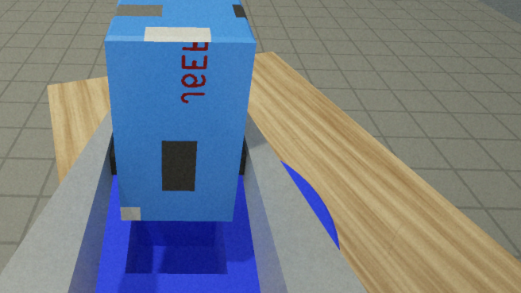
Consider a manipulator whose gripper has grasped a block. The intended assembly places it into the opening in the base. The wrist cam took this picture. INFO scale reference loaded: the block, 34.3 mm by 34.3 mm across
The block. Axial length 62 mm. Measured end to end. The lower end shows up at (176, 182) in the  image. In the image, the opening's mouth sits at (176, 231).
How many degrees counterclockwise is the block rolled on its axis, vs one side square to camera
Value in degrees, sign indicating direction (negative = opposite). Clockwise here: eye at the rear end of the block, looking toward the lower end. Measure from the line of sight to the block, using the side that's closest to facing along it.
0.7
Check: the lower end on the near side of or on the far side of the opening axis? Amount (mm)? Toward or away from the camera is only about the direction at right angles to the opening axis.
0 mm
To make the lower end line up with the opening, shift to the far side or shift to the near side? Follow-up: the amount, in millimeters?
0 mm
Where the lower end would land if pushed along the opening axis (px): (176, 231)
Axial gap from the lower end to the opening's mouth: 26 mm
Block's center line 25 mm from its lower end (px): (178, 125)
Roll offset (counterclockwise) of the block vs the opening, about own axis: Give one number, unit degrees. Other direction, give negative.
0.0
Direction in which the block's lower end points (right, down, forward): [-0.01, 0.83, 0.56]
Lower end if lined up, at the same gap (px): (177, 183)
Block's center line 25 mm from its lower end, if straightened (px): (177, 125)
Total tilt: 0.1°
